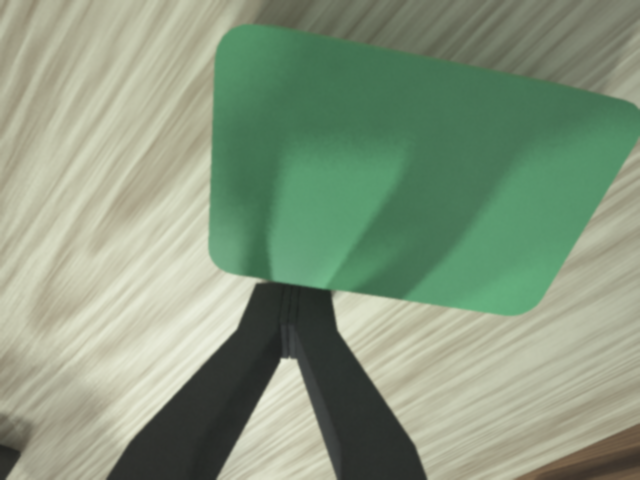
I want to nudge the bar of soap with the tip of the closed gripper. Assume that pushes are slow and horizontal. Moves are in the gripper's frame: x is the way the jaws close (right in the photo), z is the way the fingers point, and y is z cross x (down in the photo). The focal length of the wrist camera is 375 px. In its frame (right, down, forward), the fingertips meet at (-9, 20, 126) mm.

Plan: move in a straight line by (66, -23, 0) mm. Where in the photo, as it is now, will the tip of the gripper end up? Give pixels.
(507, 241)

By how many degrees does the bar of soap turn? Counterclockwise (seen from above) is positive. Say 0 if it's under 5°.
19

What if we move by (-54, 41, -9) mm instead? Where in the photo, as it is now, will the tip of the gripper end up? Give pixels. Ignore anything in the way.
(150, 402)

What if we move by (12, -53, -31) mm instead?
(335, 188)
